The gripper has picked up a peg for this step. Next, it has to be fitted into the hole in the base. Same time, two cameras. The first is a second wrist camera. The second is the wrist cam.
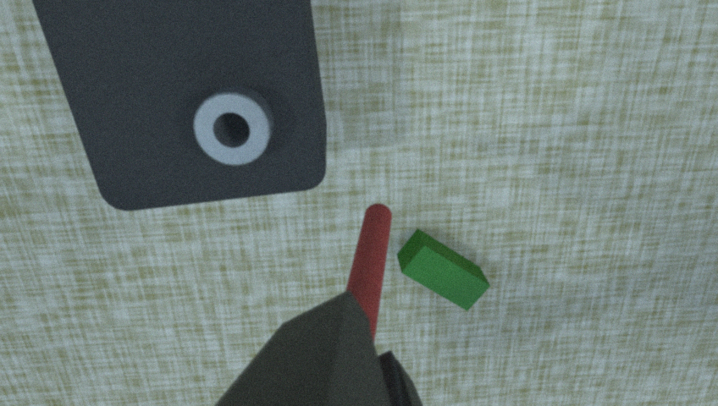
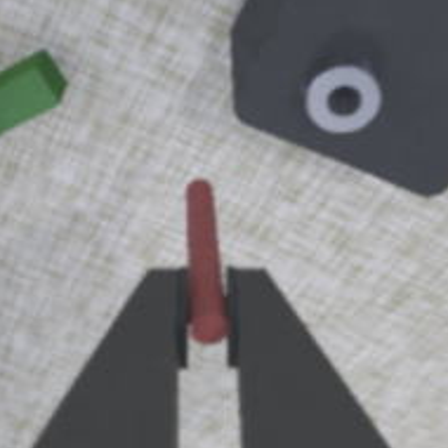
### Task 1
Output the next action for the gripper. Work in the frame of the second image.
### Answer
Swing the peg's tail end 4 degrees left and 11 degrees away from the camera, pivoting on its tip. Move the peg 35 mm right and 14 mm toward the camera. Then guide it straight in.
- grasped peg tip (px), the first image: (378, 215)
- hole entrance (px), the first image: (231, 130)
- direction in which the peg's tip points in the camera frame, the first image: [0.13, -0.46, 0.88]
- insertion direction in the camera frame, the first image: [-0.06, -0.40, 0.91]
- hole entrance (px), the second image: (344, 101)
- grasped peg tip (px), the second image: (199, 191)
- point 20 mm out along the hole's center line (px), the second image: (359, 148)
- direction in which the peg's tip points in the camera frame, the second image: [-0.12, -0.53, 0.84]
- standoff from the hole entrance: 8 mm
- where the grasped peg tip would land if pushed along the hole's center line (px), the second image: (199, 172)
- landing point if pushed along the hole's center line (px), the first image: (375, 201)

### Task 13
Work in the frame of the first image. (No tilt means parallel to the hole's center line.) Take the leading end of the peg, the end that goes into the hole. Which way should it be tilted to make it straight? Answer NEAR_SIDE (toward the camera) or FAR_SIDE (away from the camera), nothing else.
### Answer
FAR_SIDE

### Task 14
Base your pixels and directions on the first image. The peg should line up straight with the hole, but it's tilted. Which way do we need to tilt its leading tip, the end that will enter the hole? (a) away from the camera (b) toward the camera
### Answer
a

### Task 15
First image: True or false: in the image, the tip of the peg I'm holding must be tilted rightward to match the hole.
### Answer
False

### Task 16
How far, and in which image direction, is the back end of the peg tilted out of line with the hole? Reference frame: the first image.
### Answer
10° to the left
